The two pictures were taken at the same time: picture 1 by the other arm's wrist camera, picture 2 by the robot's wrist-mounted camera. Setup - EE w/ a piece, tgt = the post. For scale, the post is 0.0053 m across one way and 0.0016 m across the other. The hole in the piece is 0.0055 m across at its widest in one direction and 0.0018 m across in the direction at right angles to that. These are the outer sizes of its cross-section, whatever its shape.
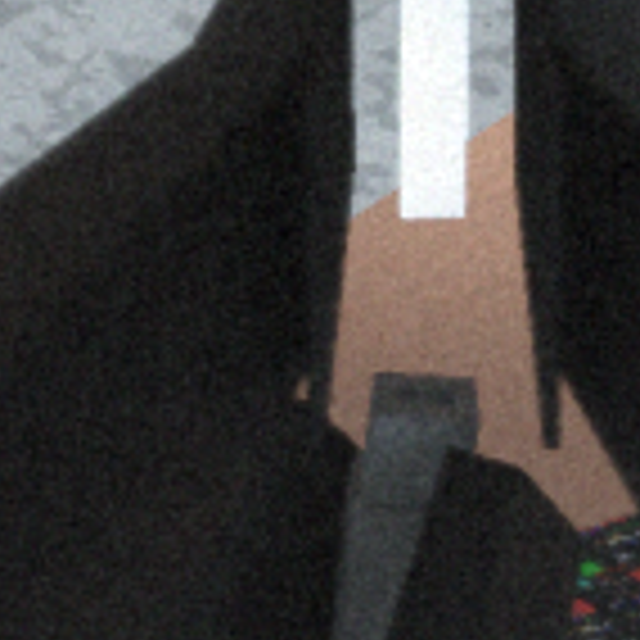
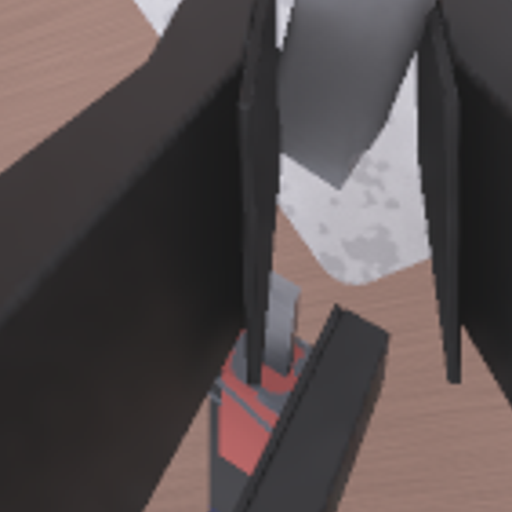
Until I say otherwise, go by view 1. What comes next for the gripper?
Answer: Swing the piece's tail end 6° right, pivoting on its leading end. Move the piece 0.52 cm towards the camera. Then push it straight on.
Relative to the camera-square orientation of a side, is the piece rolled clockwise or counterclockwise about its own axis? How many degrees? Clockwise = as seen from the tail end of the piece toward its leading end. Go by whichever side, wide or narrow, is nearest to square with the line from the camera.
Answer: 8° clockwise
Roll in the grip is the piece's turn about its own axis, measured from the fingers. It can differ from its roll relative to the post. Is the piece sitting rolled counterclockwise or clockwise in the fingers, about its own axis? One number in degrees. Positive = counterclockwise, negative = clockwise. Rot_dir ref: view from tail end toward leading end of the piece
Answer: -31
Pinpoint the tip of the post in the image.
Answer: (432, 210)
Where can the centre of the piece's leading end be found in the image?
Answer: (426, 395)
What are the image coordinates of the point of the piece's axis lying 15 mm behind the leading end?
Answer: (408, 530)
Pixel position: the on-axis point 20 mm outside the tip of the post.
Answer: (431, 412)
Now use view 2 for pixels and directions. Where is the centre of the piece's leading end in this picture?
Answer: (315, 146)
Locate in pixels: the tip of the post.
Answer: (279, 282)
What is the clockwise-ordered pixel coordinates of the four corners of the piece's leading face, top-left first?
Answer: (291, 101), (366, 149), (339, 192), (263, 142)
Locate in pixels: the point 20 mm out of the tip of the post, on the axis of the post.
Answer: (286, 197)
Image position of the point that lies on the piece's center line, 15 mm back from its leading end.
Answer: (339, 74)
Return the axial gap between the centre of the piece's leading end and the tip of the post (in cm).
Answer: 2.27
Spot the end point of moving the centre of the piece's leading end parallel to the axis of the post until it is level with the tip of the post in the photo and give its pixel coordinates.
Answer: (303, 246)
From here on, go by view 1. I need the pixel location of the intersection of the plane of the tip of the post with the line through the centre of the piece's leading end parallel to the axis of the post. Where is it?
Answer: (427, 173)
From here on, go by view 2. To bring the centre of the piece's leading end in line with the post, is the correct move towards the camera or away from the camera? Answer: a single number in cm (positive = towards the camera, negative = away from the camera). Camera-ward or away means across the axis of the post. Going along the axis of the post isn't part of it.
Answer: 0.46
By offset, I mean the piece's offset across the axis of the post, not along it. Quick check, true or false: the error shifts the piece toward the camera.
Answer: False
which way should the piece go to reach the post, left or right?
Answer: left
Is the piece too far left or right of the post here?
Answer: right
